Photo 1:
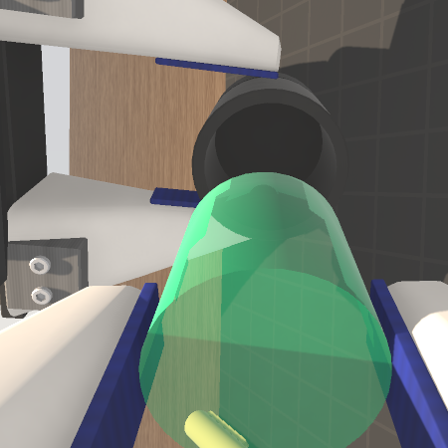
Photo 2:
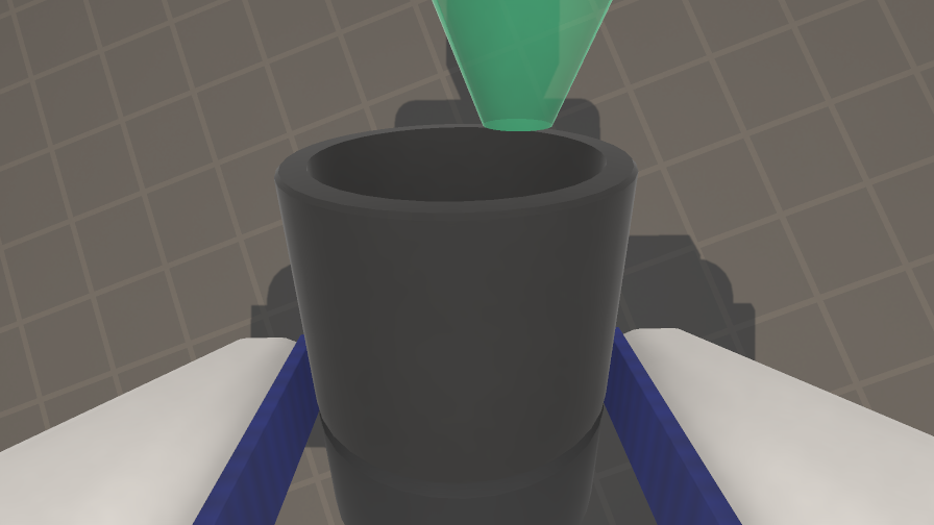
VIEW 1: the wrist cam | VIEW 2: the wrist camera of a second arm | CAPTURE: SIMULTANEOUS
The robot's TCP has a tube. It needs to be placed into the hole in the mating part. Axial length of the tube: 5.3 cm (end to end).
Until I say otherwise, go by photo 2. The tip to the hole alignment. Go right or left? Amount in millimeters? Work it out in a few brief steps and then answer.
Tip at [517, 124], hole at [456, 154]
Gap along the axis ≈ 2.8 mm
Pushed straight in, it lands at [516, 155]
Its miss has a component of 59.5 px right
Scale that way ≈ 10.65 px/mm
Offset = 59.5 / 10.65 = 5.6 mm
Final answer: 5.6 mm left

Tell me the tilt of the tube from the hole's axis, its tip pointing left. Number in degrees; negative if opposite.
0

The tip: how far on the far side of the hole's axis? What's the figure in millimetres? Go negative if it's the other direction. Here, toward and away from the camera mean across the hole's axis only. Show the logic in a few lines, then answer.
Photo 2: tip at [517, 124], hole at [456, 154]
Photo 1: tip at [263, 199], hole at [270, 169]
Let g be the gap along the axis, d the offset away from photo 2's camera, and s the offset to the right in photo 2
s ≈ 5.6 mm
In photo 2 it looks 2.5 mm out along the axis: 0.97 g + 0.23 d - 0.01 s = 2.5
In photo 1 it looks -1.9 mm across the axis (right is positive): 0.97 d - 0.26 s = -1.9
Solving: g = 2.7 mm, d = -0.5 mm
Final answer: -0.5
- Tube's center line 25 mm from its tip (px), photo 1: [264, 254]
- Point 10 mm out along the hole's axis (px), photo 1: [271, 185]
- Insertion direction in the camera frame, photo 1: [-0.01, -0.37, 0.93]
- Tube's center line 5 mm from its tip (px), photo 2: [519, 65]
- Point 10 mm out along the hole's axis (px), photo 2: [454, 38]
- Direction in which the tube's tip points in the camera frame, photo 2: [0.01, 0.90, 0.44]
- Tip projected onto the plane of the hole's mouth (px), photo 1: [263, 194]
